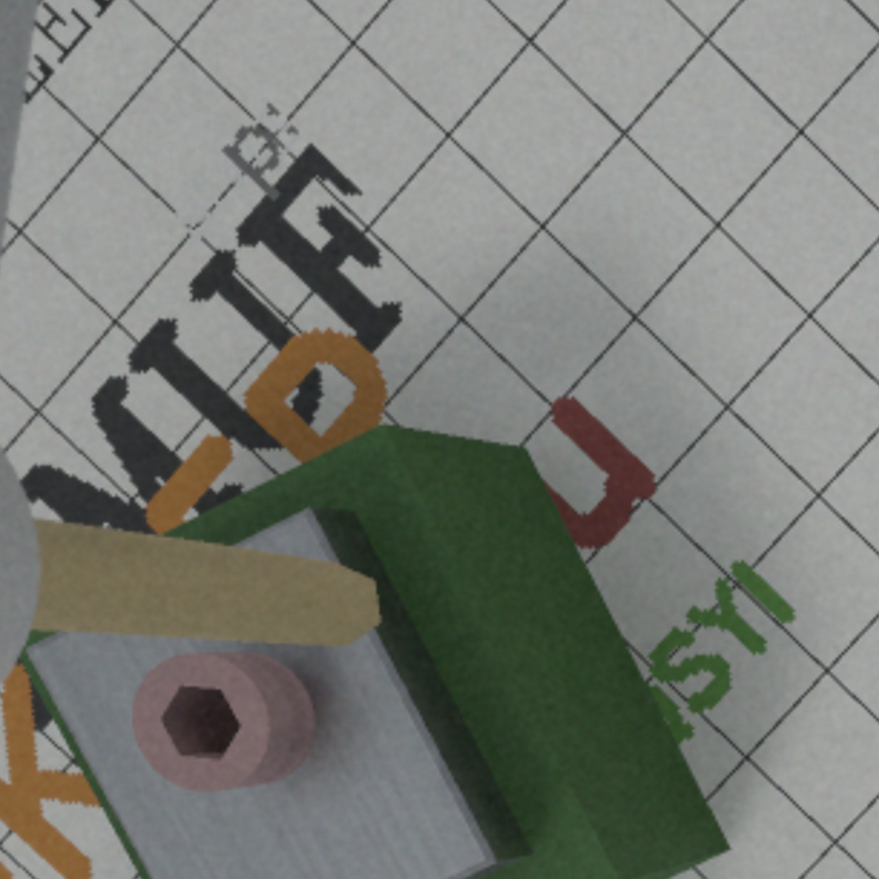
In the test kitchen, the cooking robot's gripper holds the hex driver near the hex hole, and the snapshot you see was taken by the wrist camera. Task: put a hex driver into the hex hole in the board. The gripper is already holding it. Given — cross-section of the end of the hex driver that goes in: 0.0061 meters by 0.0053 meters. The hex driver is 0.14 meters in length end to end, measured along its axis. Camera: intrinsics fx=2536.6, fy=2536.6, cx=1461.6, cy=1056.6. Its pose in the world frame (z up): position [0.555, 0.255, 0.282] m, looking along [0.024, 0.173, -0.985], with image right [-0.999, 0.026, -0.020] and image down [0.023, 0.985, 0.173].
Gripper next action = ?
Swing the hex driver's tail end 4.6 deg farther from the camera, pivoting on its leading end. Twist it 20.2 deg counterclockwise, as seen from its tail end. Move the hex driver 9 mm down in the image and 25 mm farther from the camera. Then guide it straight in.
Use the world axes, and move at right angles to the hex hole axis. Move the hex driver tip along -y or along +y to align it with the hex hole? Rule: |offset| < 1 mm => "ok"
+y
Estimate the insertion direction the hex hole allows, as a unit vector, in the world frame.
[0.00, 0.00, -1.00]
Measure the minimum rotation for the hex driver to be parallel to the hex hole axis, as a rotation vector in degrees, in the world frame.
[-2, 5, 0]
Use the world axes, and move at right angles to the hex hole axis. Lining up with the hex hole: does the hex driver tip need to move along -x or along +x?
+x
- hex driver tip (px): (343, 604)
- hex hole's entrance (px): (200, 722)
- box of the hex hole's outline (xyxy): [162, 686, 238, 759]
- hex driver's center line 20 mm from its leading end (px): (227, 593)
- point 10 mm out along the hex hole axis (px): (137, 728)
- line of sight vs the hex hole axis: 27.5 deg
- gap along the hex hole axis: 26 mm
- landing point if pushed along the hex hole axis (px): (485, 605)
